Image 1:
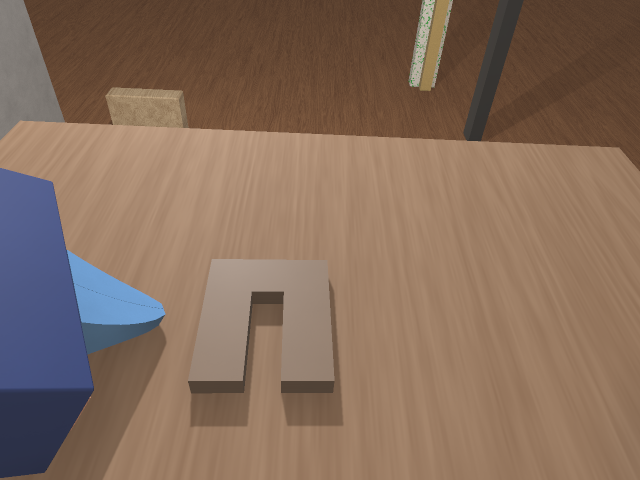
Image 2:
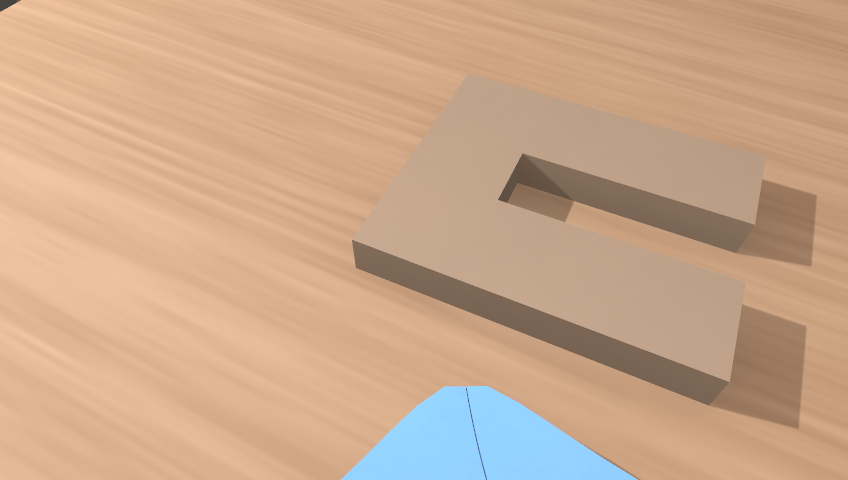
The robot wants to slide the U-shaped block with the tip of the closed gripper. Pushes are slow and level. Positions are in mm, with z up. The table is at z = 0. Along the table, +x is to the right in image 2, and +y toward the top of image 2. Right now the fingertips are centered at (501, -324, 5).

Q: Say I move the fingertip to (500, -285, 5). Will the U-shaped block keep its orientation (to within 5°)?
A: No
